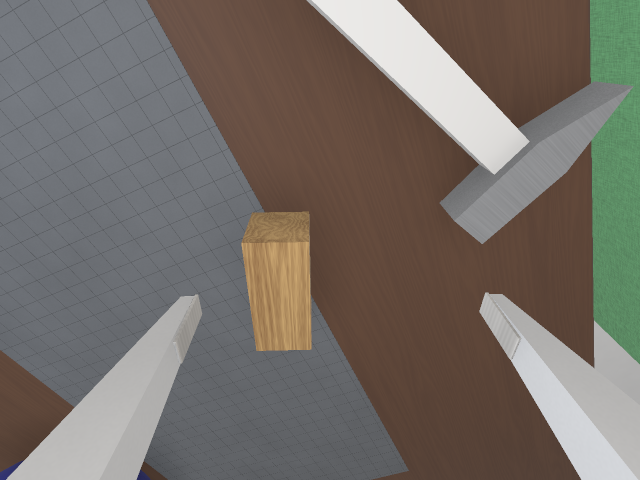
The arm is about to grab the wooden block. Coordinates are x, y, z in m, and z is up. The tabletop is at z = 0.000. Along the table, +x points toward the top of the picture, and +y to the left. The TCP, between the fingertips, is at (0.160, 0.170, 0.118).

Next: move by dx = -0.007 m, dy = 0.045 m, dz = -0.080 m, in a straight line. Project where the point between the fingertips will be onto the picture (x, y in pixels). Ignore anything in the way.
(245, 215)

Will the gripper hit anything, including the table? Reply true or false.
false

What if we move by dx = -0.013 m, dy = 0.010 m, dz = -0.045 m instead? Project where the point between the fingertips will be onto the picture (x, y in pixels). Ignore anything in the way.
(312, 259)

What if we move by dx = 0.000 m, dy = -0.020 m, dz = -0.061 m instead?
(373, 217)
